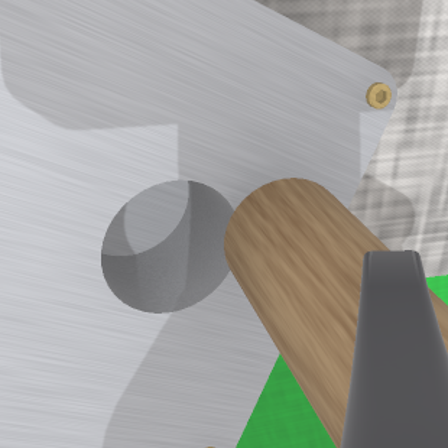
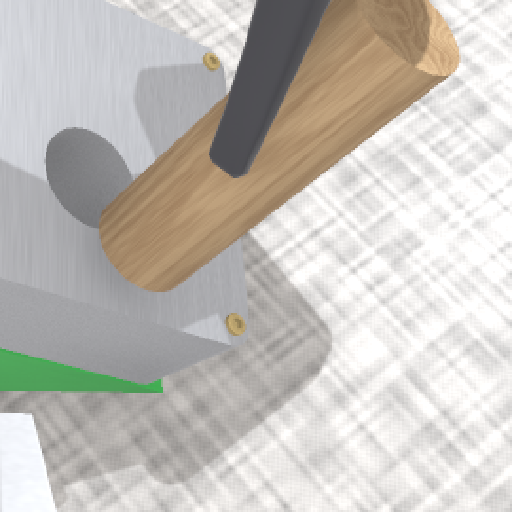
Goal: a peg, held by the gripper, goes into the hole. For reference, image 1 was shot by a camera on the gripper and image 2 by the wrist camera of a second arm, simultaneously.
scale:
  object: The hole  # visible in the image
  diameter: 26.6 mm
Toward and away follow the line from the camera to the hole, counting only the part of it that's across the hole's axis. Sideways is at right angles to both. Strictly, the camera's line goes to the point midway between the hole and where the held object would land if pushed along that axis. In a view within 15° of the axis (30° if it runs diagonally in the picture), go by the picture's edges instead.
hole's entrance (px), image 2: [90, 177]
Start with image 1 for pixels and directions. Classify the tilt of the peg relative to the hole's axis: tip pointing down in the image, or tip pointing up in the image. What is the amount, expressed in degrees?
6 degrees up
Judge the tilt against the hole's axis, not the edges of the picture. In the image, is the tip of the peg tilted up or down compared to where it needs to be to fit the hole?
up
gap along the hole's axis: 6 mm
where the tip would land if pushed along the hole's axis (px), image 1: [271, 225]
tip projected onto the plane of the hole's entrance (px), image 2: [125, 254]
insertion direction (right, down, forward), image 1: [-0.53, -0.27, 0.81]
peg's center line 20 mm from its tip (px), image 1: [322, 283]
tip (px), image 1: [285, 237]
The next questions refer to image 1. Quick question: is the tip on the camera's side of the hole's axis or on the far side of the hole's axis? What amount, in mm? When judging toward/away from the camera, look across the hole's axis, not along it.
12 mm to the far side
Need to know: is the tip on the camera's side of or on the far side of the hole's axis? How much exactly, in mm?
12 mm to the far side
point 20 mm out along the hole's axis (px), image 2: [143, 141]
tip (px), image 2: [143, 244]
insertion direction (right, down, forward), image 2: [-0.54, 0.44, 0.72]
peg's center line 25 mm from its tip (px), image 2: [209, 188]
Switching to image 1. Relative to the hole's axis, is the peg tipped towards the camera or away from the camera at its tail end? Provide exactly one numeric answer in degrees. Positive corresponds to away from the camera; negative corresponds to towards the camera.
-4
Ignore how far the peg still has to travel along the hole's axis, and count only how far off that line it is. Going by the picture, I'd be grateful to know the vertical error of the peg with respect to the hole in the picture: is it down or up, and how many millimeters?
Up, 16 mm
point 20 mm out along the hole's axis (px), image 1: [212, 292]
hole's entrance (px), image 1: [173, 247]
